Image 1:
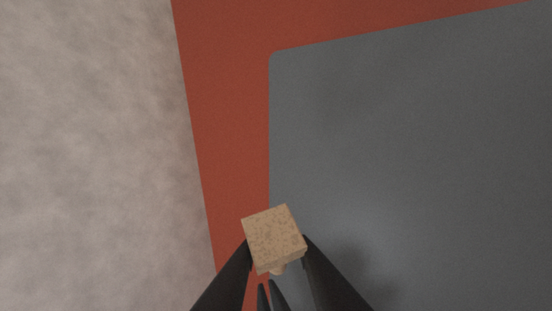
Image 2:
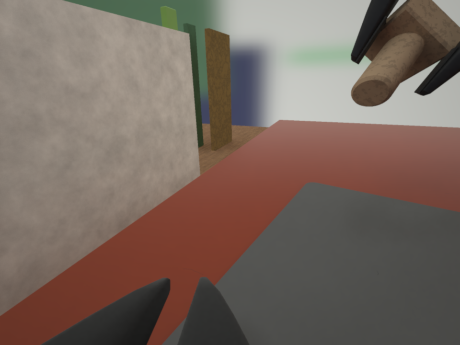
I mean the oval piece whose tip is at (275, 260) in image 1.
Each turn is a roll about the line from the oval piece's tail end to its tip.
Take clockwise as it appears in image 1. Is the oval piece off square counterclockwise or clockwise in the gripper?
counterclockwise
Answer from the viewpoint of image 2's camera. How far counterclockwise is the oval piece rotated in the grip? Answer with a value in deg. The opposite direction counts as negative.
-19.4
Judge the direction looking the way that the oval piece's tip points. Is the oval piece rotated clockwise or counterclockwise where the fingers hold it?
counterclockwise
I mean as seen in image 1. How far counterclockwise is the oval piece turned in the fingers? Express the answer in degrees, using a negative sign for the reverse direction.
19.4
